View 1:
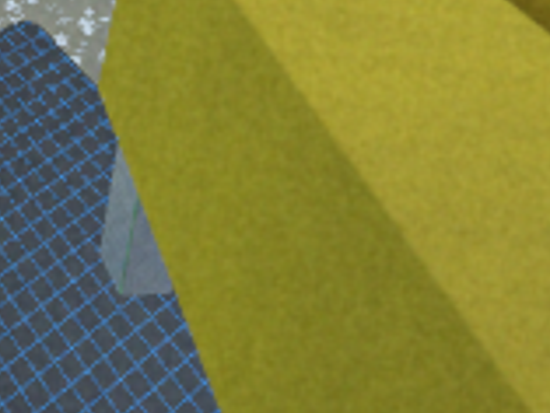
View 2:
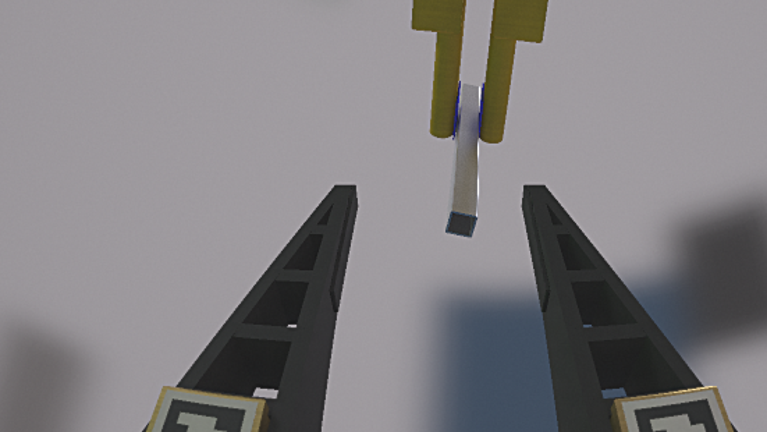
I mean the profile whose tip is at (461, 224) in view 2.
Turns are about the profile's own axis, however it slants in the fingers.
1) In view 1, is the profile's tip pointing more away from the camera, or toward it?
away
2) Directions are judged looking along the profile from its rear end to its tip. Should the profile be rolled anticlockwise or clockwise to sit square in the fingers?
clockwise
